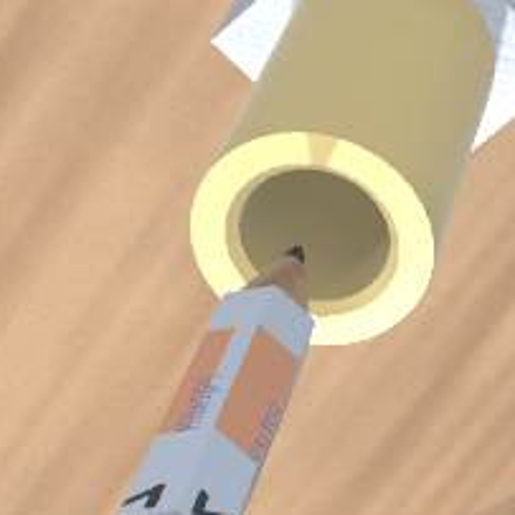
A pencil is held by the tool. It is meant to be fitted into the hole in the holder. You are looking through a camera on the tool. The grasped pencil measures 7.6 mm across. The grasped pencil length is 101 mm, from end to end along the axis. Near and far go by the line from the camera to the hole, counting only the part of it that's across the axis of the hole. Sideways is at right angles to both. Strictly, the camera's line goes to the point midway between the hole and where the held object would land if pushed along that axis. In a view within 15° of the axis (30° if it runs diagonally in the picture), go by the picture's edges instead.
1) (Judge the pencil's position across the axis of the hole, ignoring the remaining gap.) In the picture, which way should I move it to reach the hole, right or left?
right
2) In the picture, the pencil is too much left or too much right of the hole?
Too much left
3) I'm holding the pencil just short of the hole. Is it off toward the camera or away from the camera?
It's off toward the camera.
